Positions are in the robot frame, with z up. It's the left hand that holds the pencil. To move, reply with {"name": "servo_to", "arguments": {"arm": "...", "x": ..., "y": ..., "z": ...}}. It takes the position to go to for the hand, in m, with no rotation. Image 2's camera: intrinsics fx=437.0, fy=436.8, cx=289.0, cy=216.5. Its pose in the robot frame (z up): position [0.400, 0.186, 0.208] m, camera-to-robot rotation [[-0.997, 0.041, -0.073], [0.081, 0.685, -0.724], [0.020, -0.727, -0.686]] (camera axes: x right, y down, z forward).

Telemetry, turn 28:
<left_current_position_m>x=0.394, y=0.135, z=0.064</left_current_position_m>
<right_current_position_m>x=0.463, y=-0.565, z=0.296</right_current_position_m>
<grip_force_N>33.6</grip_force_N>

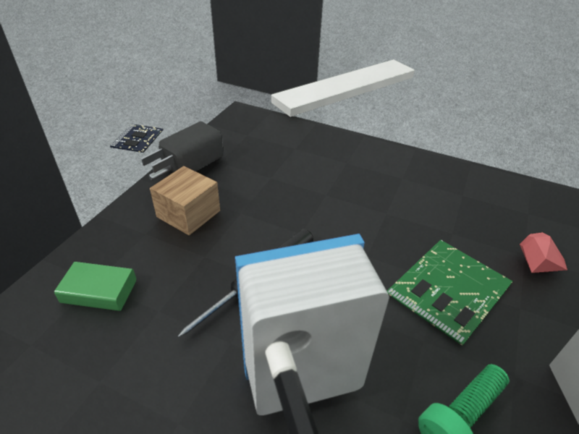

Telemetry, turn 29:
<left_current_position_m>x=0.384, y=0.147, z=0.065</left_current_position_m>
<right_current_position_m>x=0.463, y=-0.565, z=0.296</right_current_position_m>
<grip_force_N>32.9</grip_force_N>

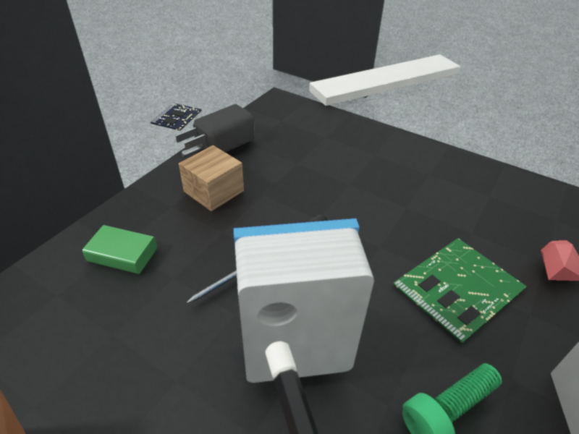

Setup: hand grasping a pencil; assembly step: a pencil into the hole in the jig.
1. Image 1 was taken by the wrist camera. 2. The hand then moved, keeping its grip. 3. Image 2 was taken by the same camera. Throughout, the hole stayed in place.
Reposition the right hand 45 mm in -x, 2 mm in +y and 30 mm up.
{"name": "servo_to", "arguments": {"arm": "right", "x": 0.418, "y": -0.563, "z": 0.326}}
